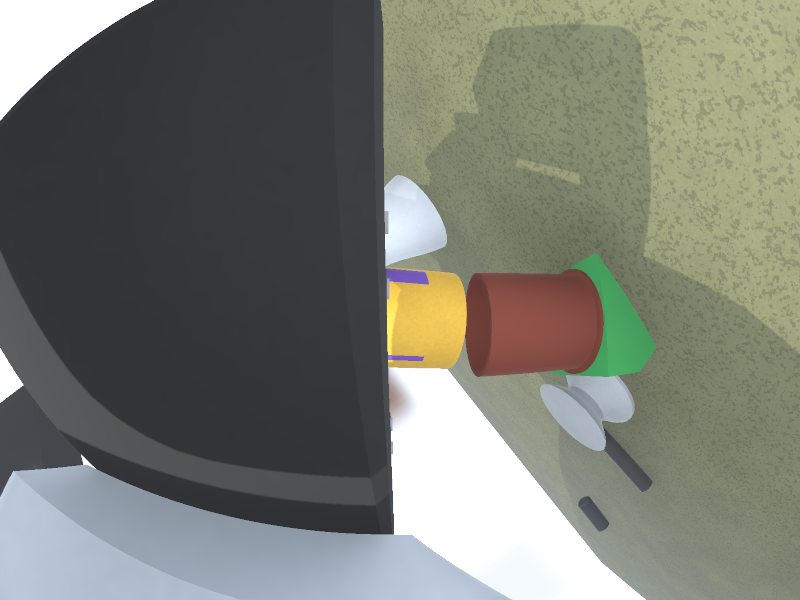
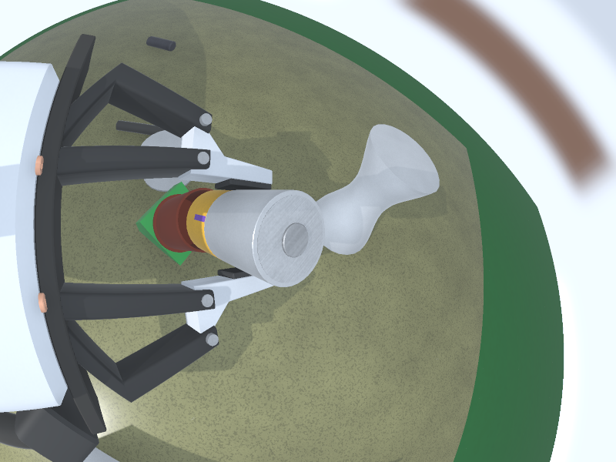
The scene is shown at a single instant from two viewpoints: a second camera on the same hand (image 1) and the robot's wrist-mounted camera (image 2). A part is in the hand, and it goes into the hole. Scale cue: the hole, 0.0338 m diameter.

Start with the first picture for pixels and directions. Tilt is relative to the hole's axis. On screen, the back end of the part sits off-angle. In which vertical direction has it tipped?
Up
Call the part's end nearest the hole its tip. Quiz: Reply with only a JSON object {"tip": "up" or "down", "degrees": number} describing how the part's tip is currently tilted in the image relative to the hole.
{"tip": "down", "degrees": 3.9}
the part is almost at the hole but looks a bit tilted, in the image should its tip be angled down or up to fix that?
its tip should be angled up.
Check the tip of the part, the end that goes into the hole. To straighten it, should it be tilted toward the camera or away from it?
Toward the camera
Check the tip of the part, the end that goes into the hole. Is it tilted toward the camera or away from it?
Away from it
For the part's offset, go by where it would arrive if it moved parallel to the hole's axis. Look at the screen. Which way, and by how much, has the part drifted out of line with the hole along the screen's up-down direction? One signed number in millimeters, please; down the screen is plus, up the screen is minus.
-2 mm
